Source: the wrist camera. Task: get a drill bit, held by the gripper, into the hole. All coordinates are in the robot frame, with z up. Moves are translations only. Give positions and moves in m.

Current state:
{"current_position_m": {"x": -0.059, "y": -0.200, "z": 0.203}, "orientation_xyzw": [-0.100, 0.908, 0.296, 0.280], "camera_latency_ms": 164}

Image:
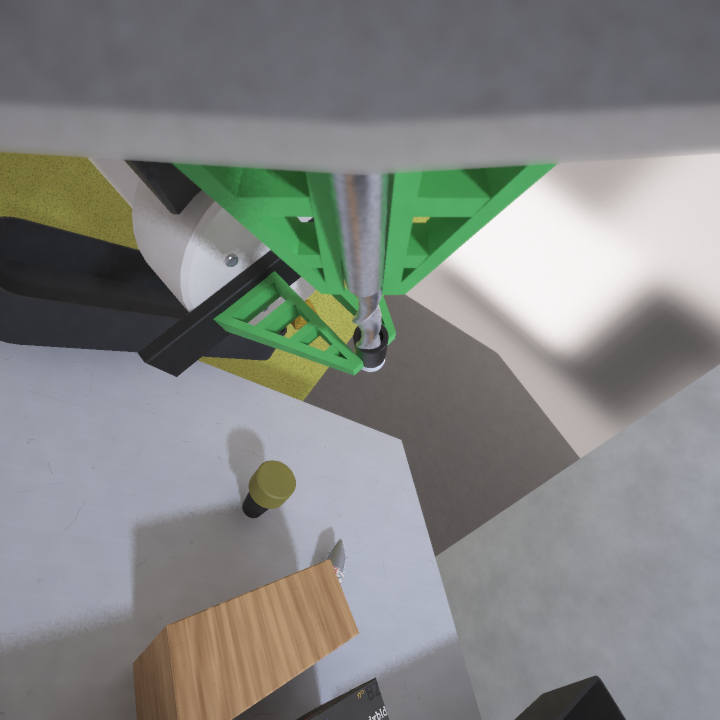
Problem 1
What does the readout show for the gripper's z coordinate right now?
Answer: 0.203 m
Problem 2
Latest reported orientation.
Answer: [-0.100, 0.908, 0.296, 0.280]
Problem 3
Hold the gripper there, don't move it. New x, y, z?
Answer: {"x": -0.059, "y": -0.200, "z": 0.203}
